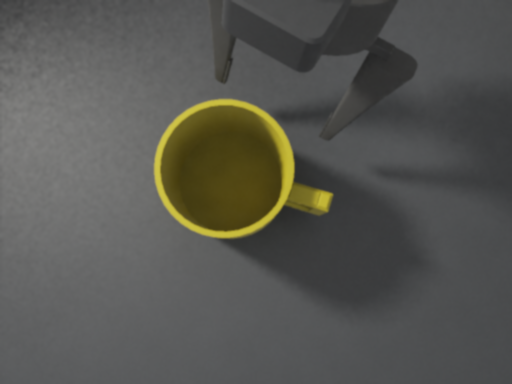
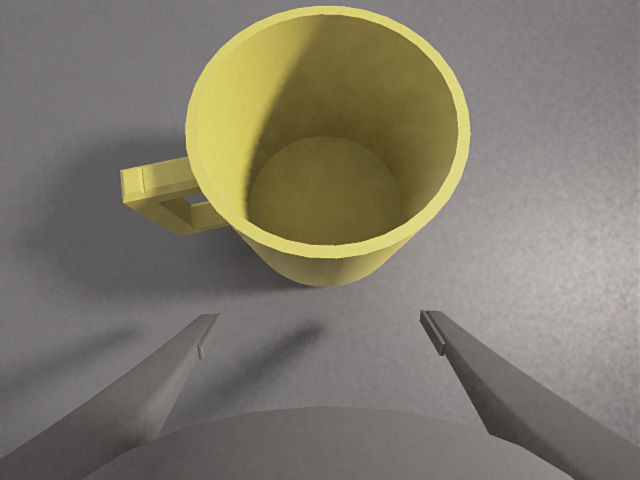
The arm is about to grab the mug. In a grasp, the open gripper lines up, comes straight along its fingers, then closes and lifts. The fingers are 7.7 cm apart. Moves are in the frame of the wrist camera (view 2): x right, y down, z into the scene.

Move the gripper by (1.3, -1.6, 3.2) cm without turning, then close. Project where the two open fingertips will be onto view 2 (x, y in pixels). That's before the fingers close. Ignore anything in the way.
(269, 269) and (427, 267)

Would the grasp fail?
Yes

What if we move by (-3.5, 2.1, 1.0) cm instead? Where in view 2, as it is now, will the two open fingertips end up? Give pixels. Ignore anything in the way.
(147, 362) and (330, 359)

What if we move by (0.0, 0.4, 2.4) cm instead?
(238, 315) and (403, 312)

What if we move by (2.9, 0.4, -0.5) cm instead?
(296, 331) and (502, 328)

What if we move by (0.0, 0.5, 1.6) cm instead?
(233, 321) and (408, 319)
